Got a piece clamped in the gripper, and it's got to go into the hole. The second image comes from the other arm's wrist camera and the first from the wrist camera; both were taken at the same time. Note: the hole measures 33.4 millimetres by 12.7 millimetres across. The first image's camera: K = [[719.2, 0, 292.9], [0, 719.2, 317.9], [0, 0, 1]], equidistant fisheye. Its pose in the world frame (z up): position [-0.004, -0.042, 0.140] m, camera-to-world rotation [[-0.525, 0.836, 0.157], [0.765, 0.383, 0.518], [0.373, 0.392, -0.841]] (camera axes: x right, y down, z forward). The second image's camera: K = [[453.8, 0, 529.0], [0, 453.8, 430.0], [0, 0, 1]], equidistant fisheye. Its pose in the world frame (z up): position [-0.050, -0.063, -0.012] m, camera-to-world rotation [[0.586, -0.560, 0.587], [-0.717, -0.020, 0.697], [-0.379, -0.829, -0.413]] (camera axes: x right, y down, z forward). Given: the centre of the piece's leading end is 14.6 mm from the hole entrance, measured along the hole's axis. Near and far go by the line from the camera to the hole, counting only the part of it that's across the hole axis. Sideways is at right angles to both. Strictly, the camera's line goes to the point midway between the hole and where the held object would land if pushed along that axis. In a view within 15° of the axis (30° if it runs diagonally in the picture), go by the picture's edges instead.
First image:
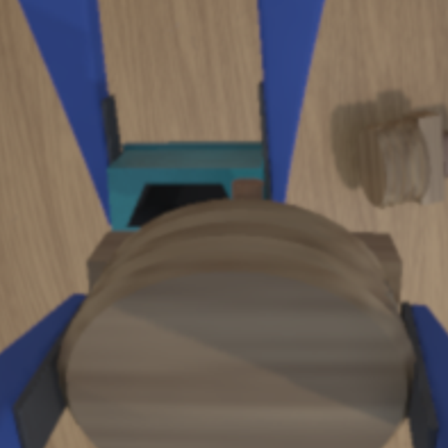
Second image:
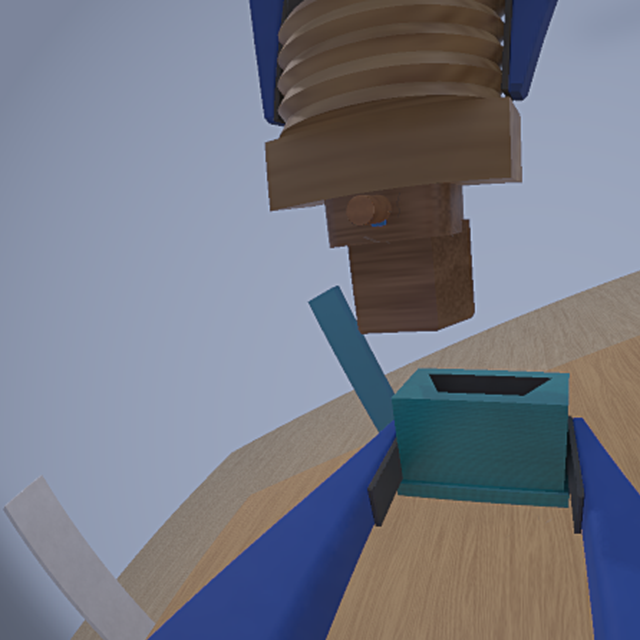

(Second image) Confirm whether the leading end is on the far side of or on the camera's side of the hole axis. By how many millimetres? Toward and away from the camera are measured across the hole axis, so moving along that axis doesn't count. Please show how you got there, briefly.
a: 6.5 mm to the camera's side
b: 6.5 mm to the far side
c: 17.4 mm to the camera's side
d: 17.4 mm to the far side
The second image: leading end at [406, 325], hole at [484, 384]
The first image: leading end at [252, 226], hole at [184, 205]
Let g be the gap along the axis, d the offset away from the second image's camera, and s the offset to the right in the second image
s ≈ -18.7 mm
In the second image it looks 15.3 mm out along the axis: 0.93 g + 0.36 d + 0.03 s = 15.3
In the first image it looks 17.7 mm across the axis (right is positive): 0.71 d - 0.7 s = 17.7
Solving: g = 14.5 mm, d = 6.5 mm
=> b

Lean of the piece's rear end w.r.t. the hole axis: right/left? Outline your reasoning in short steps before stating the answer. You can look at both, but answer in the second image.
Leading end at [406, 325]
50 mm back along its center line: [390, 124]
If it were straight, that would be at [398, 123]
The difference has a component of 8.3 px left
At about 4.3 px/mm, that's 8.3 / 4.3 = 1.9 mm
Its rear end leans asin(1.9 / 50) = 2° that way, so its leading end points right
=> left

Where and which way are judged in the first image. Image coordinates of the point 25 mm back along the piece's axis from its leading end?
[249, 261]

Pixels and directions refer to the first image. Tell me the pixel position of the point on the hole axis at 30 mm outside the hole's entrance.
[163, 243]

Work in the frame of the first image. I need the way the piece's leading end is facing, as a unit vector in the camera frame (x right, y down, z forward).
[-0.02, -0.42, 0.91]

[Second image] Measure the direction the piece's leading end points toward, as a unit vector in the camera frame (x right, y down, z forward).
[0.03, 0.88, 0.47]

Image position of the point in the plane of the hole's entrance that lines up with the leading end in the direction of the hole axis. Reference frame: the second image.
[411, 380]

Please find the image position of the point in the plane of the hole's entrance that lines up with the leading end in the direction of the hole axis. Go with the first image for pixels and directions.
[256, 209]
